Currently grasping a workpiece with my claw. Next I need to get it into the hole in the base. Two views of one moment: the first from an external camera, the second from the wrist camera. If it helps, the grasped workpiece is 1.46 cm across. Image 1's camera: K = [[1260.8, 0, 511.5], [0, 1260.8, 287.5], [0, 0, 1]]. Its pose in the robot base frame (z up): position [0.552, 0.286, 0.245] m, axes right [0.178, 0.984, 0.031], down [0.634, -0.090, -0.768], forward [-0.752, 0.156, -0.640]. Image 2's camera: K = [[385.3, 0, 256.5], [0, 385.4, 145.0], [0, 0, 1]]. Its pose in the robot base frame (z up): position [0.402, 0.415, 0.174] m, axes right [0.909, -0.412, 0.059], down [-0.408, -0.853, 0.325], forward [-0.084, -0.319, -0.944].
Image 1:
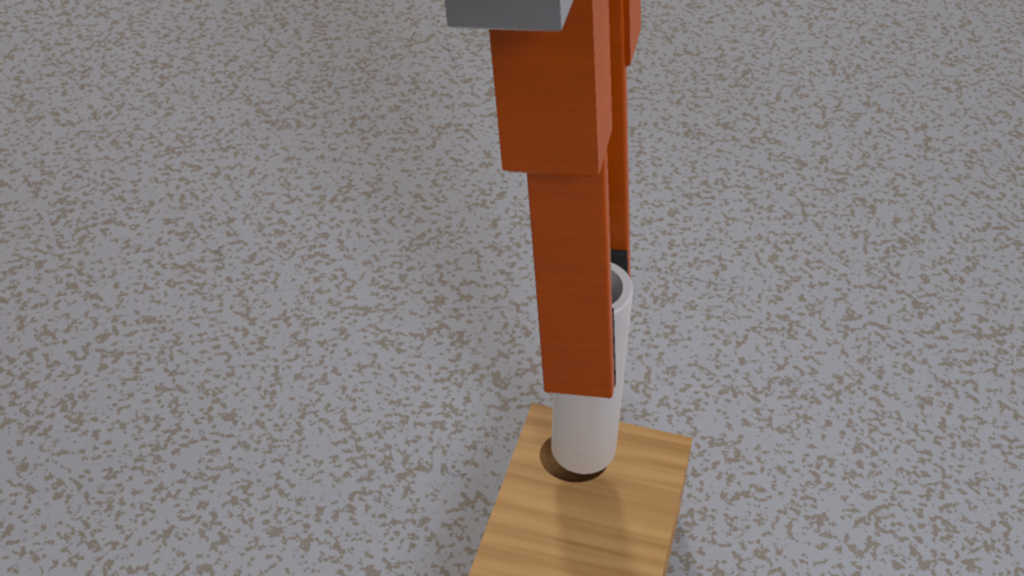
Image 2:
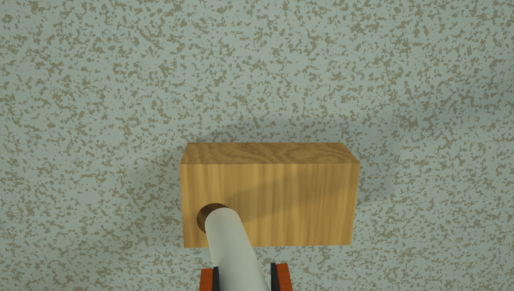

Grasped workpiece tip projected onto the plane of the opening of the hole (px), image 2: [223, 214]
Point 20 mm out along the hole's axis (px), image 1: [579, 394]
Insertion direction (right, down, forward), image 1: [-0.03, 0.77, 0.64]
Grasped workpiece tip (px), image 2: [222, 223]
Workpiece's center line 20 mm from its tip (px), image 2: [231, 251]
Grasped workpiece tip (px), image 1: [583, 446]
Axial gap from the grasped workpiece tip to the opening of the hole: 7.6 mm
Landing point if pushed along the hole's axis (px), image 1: [581, 468]
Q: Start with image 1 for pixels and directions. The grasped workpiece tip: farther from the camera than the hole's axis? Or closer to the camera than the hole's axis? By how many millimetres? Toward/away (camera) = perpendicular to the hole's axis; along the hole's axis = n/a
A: 3.6 mm closer
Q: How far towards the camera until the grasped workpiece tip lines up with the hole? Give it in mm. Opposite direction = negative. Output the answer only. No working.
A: -3.6
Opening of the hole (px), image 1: [574, 456]
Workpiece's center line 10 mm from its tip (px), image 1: [585, 421]
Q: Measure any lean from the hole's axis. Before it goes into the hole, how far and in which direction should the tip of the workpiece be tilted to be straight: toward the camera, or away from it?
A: 10.4° toward the camera
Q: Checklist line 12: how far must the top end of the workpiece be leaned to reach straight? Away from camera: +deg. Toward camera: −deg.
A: 10.4°
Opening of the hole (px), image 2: [215, 219]
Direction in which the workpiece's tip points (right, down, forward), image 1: [0.00, 0.64, 0.77]
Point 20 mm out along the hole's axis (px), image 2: [213, 246]
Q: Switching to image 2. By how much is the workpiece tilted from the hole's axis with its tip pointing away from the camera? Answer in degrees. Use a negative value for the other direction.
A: 1.5
